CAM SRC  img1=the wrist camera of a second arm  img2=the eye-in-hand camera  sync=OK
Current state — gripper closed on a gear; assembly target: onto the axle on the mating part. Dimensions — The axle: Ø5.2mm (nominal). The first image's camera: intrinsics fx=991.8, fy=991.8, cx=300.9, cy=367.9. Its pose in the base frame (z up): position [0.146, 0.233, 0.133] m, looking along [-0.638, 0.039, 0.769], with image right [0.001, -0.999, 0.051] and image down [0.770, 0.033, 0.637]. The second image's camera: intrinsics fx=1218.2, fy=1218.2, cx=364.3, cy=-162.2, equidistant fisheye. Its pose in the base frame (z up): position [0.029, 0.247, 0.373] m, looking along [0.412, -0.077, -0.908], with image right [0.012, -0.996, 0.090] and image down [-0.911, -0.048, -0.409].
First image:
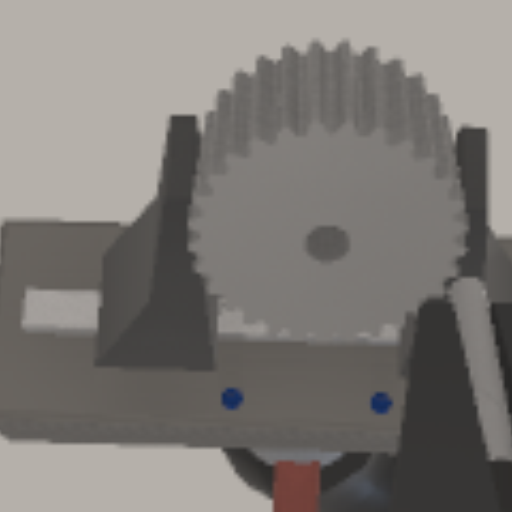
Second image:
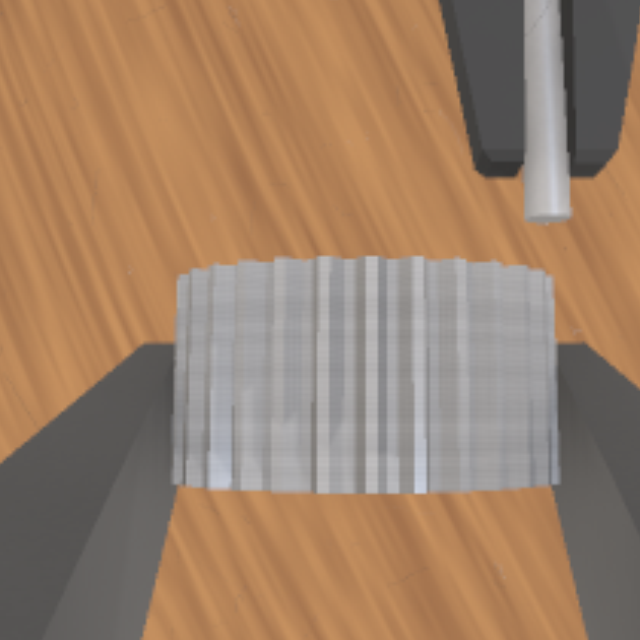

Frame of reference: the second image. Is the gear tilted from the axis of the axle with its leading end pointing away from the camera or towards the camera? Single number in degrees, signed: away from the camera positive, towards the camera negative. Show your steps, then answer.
If it were straight, the gear would be seen about 82° from end-on
It's seen about 82° from end-on
Its rear end leans 82 - 82 = 0°
Final answer: 0
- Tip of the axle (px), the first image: (466, 290)
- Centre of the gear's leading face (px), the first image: (327, 244)
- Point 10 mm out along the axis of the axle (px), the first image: (459, 247)
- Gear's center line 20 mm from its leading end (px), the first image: (326, 167)
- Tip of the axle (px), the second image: (547, 219)
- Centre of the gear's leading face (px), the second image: (365, 286)
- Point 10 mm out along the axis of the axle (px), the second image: (551, 306)
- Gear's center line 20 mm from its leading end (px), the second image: (365, 462)
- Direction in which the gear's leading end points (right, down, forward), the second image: [0.00, -0.87, 0.49]
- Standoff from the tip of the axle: 7.1 mm
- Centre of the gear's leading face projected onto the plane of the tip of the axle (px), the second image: (365, 224)
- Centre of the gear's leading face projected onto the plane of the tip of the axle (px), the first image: (328, 275)
